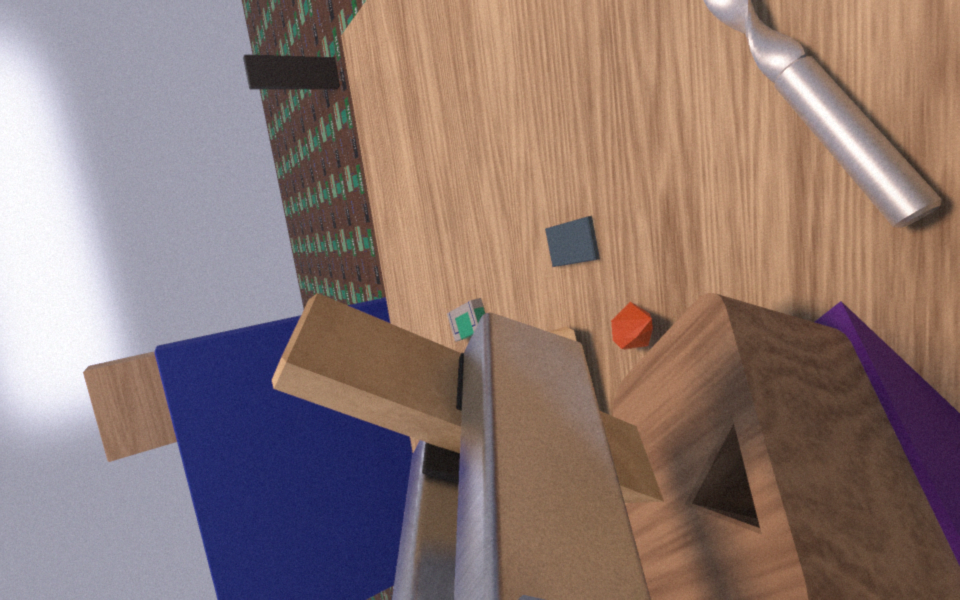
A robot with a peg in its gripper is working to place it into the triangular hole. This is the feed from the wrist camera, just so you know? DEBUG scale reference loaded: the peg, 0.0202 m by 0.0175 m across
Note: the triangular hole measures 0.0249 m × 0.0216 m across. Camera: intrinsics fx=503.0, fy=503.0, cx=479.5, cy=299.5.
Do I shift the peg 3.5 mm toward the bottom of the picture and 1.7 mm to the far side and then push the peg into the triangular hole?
Not yet. That move goes the wrong way. Swing the peg's back end 6 degrees toward the bottom of the picture and 12 degrees to the far side, pivoting on its tip. Roll it 16 degrees clockwise, as seen from its back end. Move the peg 3.5 mm toward the top of the picture and 1.7 mm to the far side. Then guide it straight in.
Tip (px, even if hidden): [635, 477]
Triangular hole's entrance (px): [723, 482]
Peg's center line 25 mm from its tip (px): [544, 442]
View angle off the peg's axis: 51 degrees
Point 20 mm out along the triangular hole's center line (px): [645, 463]
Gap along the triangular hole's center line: 22.9 mm
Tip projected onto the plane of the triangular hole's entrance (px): [726, 498]
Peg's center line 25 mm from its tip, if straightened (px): [532, 452]
